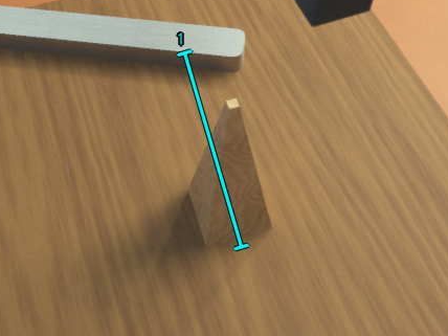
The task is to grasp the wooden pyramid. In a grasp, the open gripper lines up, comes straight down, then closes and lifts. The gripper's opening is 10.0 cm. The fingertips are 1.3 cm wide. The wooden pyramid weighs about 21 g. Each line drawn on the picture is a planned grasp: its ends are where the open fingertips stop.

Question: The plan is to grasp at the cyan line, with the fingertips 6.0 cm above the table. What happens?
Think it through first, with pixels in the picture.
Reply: Open fingertips: (184, 53) and (241, 246)
Way in: clear.
The fingers overlap it by 2.0 cm from their tips.
Width at the pads: 1.1 cm
Once gripped, the pads press on it about 10° from head-on.
Weight: about 21 g
Center of mass: (230, 184), 0.4 cm horizontally from the middle of where it's gripped
The pads can hold that.
Answer: It's held firmly, and lifts cleanly.
